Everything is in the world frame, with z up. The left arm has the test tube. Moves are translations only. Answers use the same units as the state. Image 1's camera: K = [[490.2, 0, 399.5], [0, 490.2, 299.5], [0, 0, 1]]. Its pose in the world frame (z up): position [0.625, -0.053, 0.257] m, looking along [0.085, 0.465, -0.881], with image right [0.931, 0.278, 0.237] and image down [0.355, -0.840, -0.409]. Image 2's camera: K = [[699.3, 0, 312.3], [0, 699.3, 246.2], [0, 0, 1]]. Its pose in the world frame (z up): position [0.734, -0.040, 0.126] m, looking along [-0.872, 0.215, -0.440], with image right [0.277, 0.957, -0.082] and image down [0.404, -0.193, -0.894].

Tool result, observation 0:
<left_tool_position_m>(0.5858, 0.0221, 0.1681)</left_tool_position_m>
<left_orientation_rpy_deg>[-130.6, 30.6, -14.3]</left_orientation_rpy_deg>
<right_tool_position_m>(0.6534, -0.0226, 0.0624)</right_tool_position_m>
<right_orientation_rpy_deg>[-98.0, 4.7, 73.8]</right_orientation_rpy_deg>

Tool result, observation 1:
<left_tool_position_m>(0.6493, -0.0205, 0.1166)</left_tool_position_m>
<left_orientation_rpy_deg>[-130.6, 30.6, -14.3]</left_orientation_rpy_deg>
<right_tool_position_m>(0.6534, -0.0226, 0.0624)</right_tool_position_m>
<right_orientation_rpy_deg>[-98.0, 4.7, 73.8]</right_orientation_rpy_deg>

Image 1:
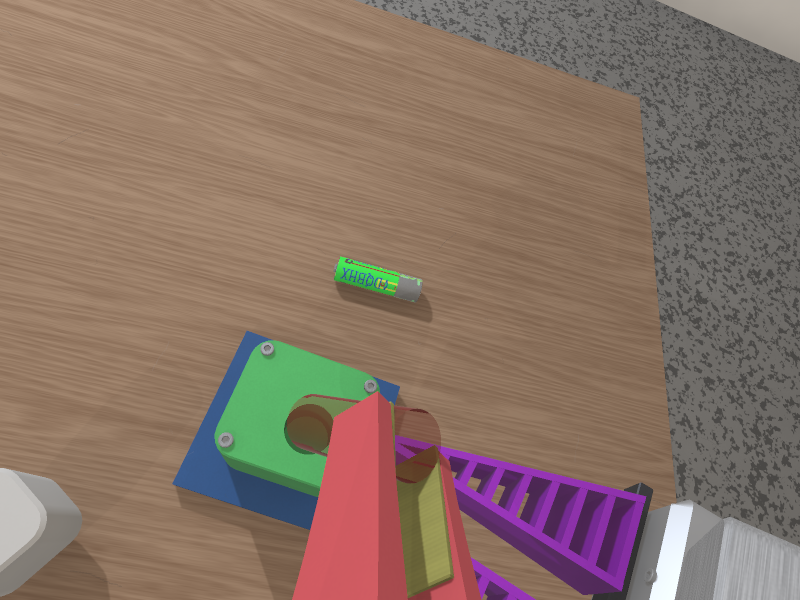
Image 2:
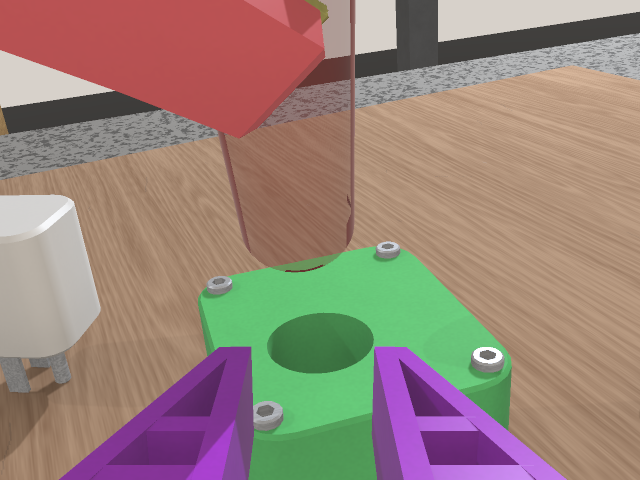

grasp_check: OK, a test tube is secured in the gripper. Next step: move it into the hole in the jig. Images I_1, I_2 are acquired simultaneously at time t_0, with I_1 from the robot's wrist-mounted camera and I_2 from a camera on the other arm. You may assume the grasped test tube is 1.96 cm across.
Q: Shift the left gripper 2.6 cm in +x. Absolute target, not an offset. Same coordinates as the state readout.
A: (0.6753, -0.0205, 0.1166)
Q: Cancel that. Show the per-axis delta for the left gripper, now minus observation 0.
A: (0.0635, -0.0426, -0.0515)
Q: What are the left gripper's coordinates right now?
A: (0.6493, -0.0205, 0.1166)
